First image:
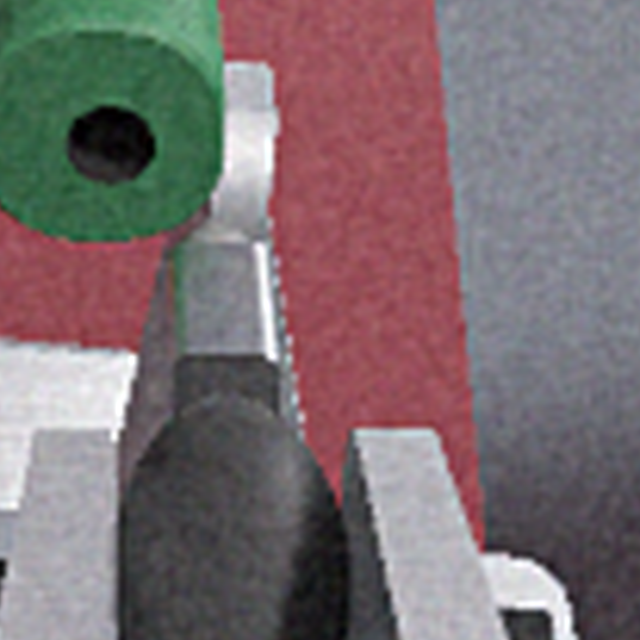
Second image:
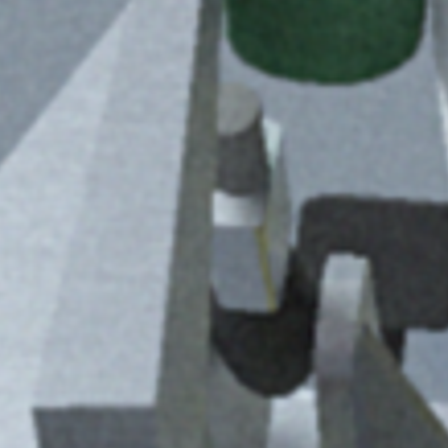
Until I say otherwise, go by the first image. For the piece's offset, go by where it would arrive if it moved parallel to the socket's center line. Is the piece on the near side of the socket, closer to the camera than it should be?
No
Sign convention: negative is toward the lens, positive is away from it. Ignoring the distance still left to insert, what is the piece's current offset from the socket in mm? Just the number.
7.6
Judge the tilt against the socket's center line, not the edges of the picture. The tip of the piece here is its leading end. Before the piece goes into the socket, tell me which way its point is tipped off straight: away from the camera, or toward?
Away
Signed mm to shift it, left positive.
7.9 mm
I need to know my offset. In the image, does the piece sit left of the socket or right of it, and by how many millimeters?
Right of it, 7.9 mm
